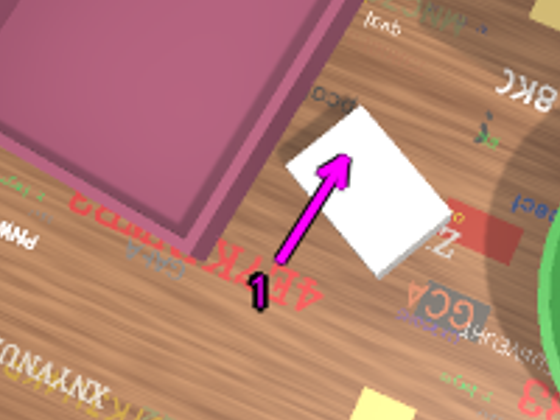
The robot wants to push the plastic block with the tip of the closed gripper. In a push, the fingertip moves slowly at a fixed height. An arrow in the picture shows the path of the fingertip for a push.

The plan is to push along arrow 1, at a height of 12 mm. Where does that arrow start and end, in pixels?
From (280, 259) to (343, 160)

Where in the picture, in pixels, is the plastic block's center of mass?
(370, 194)

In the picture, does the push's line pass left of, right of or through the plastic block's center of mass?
Left of it

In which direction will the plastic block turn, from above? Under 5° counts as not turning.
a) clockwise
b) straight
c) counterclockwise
a
